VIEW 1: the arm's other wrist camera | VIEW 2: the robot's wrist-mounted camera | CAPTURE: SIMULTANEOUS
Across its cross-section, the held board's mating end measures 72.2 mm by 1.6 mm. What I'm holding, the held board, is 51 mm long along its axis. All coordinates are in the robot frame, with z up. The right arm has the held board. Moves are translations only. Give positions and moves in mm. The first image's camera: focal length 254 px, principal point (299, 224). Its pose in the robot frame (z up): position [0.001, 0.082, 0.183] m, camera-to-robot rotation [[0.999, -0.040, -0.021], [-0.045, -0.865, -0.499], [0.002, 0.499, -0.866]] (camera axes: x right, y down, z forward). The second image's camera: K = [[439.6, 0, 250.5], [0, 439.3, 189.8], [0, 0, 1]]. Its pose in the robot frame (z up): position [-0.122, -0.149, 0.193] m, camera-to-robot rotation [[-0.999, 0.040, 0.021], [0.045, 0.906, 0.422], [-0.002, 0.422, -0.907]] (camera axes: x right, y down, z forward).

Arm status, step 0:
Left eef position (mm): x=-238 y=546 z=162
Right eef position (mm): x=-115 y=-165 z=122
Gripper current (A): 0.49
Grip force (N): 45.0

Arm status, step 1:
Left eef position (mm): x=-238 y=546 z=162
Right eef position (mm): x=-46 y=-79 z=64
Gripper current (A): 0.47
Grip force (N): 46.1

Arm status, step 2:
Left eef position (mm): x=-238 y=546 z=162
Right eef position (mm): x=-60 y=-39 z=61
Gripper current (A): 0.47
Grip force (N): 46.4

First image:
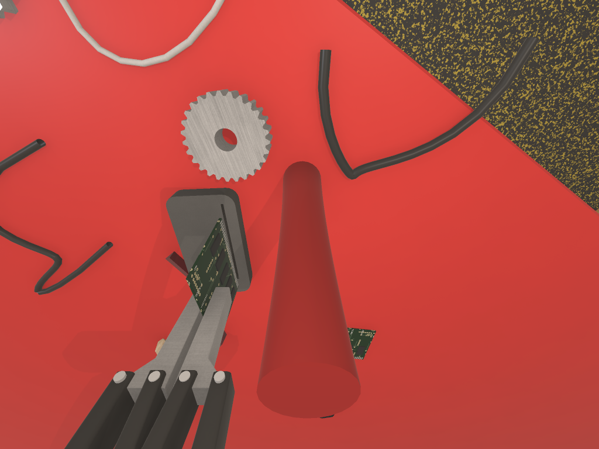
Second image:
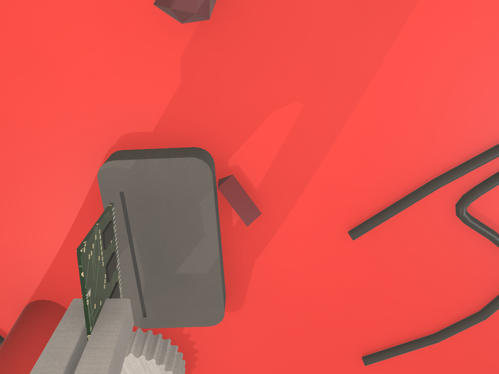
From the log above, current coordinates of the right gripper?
x=-60 y=-39 z=61
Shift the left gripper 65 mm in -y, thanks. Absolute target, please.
x=-238 y=481 z=162
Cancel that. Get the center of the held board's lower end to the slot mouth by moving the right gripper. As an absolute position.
x=-63 y=-39 z=46
